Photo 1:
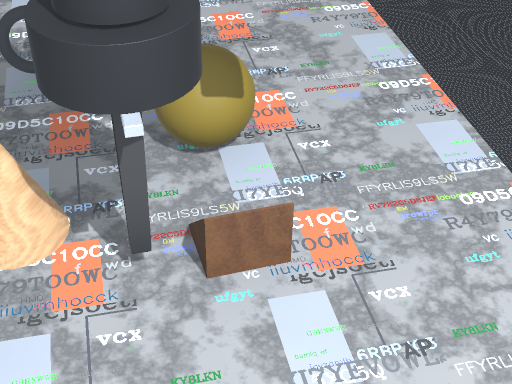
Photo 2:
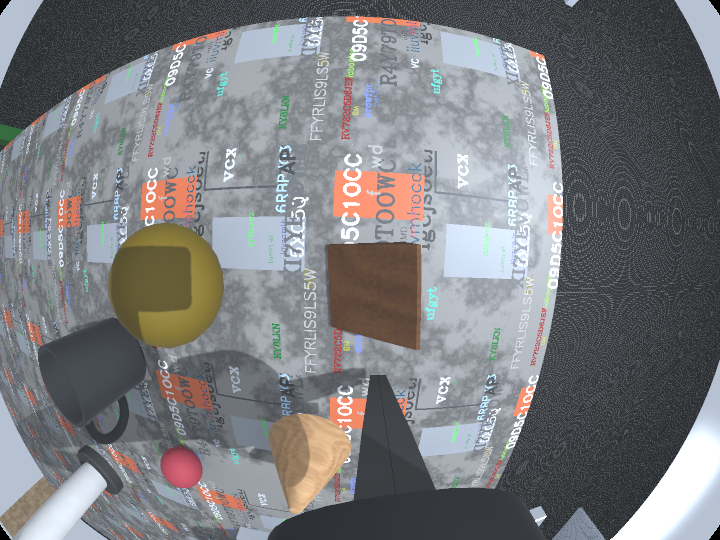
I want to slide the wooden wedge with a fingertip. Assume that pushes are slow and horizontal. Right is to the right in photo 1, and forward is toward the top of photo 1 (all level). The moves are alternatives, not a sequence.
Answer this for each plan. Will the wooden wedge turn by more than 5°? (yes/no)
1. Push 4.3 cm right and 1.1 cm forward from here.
no
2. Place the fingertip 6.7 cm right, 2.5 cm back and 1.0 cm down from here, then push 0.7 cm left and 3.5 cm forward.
no
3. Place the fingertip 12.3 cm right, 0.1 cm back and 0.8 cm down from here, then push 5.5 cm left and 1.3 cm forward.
no
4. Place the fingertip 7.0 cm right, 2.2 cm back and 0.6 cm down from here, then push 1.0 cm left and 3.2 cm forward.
no
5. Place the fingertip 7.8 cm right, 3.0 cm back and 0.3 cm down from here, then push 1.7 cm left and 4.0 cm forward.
no
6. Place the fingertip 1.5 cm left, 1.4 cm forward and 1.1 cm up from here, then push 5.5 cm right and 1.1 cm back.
yes
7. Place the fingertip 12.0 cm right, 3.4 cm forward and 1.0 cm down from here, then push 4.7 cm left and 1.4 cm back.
no
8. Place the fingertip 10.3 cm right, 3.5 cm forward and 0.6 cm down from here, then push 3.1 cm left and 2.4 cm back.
yes
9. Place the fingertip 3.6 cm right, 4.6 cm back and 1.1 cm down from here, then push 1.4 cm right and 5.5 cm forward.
yes
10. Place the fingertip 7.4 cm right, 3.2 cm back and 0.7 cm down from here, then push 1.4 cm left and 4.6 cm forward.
no
